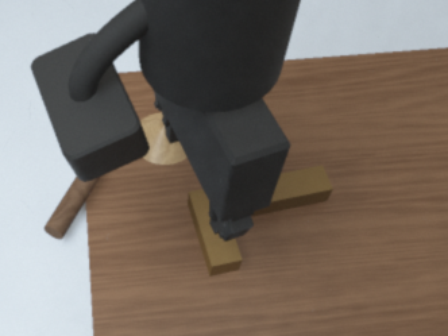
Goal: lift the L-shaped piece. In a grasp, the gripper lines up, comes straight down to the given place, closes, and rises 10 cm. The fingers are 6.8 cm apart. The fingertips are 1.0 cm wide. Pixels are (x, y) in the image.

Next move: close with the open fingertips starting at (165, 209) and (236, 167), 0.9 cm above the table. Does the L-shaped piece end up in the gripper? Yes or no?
No
